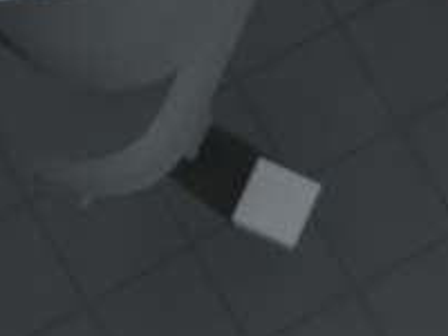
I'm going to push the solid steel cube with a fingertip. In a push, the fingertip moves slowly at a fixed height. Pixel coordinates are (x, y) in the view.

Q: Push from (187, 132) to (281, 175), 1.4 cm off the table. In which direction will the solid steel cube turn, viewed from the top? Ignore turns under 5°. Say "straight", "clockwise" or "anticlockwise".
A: clockwise

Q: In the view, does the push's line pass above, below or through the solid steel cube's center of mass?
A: Above it

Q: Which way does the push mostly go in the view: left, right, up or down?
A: right
